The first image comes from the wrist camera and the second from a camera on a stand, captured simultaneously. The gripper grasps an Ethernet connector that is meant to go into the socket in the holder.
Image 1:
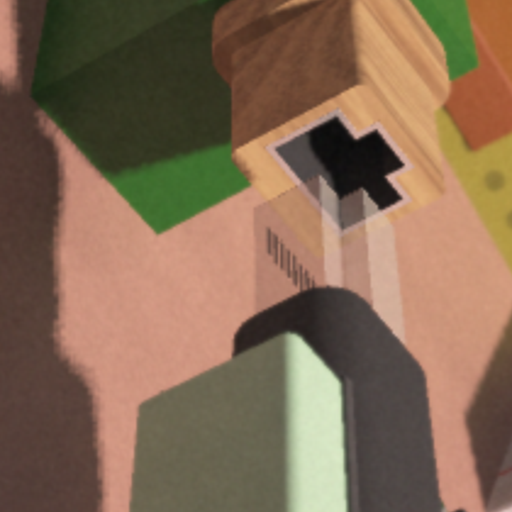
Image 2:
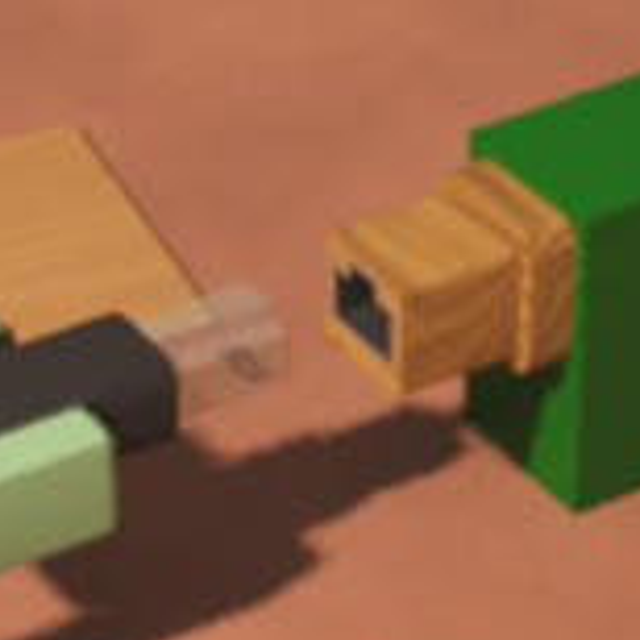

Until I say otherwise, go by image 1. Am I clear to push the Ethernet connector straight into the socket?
No. Move the Ethernet connector 2 mm to the right and 3 mm away from the viewer. Then guide it straight in.
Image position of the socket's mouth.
(339, 174)
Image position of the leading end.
(323, 233)
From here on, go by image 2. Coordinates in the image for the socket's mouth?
(362, 314)
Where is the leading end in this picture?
(261, 332)
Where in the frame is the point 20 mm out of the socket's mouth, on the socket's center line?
(210, 369)
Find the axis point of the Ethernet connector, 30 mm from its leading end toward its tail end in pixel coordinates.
(28, 415)
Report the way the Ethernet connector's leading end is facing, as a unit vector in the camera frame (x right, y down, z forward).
[0.89, -0.30, 0.35]
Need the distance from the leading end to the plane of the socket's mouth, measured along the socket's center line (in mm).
11 mm
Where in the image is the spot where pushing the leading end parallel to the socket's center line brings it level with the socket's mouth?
(346, 302)
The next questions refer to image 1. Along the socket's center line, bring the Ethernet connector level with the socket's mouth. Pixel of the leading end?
(318, 151)
